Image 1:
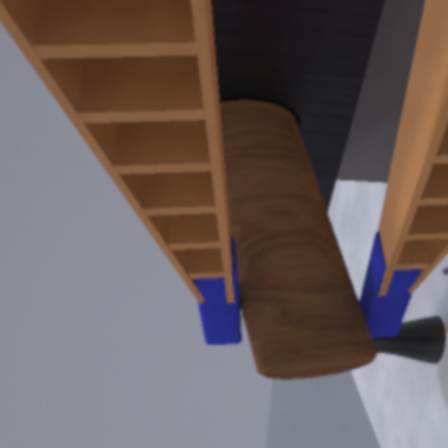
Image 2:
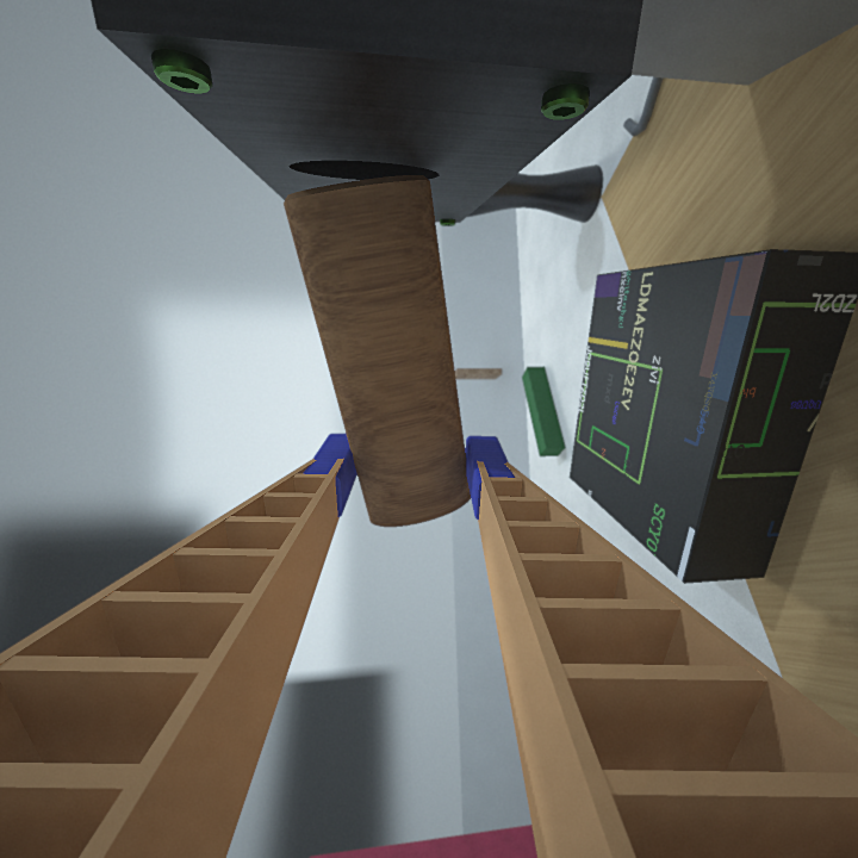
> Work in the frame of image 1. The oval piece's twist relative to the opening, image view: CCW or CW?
CW

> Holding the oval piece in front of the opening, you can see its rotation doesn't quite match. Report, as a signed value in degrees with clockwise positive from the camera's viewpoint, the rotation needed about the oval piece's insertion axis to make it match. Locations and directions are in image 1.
-5 degrees

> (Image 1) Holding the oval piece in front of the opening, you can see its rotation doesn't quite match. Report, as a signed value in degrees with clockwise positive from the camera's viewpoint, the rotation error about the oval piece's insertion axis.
+5 degrees

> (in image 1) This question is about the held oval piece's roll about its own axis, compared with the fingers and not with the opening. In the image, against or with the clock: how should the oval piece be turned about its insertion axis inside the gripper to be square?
against the clock

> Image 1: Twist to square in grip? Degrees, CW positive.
-12°

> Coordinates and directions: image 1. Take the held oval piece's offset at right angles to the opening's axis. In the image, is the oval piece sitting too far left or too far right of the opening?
Left

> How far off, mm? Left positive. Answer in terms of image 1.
1.6 mm

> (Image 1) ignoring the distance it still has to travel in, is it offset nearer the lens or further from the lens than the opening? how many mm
nearer the lens, 2.2 mm

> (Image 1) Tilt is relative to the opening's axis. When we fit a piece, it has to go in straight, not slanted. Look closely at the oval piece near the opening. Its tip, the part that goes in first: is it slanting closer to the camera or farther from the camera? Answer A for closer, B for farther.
A

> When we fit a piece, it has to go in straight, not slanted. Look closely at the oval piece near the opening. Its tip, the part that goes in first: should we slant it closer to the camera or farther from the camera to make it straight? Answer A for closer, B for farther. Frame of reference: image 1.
B

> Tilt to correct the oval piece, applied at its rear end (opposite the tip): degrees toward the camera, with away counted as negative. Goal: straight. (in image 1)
5°

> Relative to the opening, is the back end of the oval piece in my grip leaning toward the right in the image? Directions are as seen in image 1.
Yes
